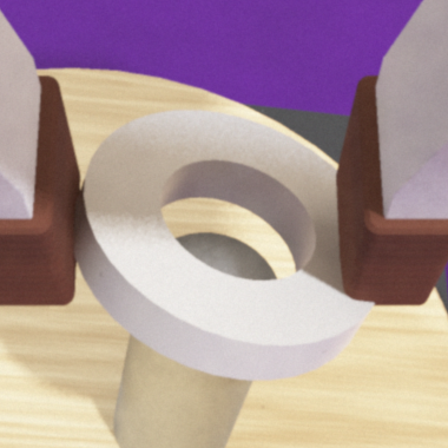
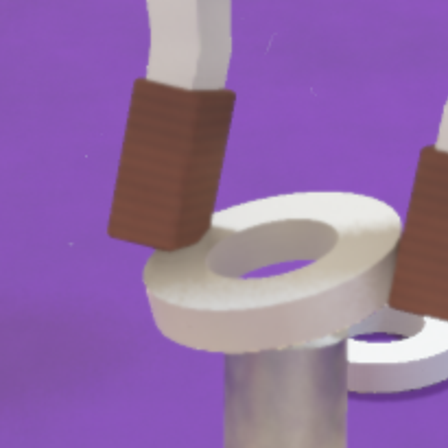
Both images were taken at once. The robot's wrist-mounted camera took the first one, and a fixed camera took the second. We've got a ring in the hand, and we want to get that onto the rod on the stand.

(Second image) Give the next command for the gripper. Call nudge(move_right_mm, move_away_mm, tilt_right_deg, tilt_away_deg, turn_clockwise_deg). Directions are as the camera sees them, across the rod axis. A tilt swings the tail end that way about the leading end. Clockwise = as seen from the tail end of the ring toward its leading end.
nudge(0.8, 1.5, 12, 8, 0)
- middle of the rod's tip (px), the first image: (211, 293)
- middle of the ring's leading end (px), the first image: (221, 255)
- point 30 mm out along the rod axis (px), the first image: (253, 152)
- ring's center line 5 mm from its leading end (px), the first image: (234, 227)
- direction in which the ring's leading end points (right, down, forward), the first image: [-0.30, 0.67, 0.67]
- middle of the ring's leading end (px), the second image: (282, 290)
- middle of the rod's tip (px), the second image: (286, 329)
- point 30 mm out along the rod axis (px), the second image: (288, 127)
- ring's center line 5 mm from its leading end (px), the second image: (274, 259)
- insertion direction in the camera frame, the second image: [-0.04, 0.93, 0.36]
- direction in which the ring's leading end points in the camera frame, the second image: [0.16, 0.85, 0.50]
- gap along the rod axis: 6.5 mm
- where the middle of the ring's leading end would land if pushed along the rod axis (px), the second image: (281, 332)
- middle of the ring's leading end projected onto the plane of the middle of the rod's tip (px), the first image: (213, 281)
